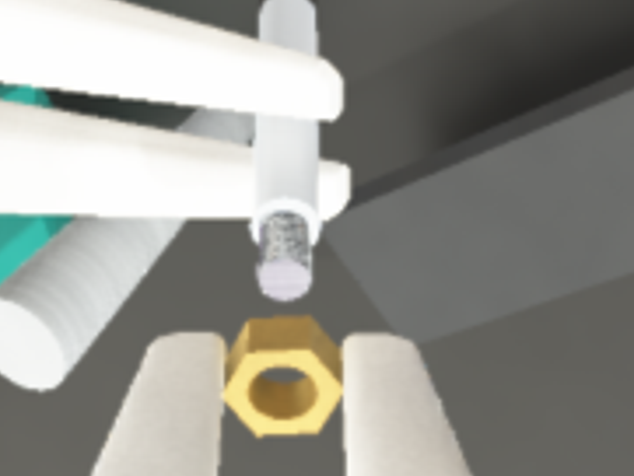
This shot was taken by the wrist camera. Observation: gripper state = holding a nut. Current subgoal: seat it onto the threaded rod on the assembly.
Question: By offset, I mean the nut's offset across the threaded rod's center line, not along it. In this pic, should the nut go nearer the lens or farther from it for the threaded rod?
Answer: Farther
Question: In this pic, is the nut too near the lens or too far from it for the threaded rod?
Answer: Too near
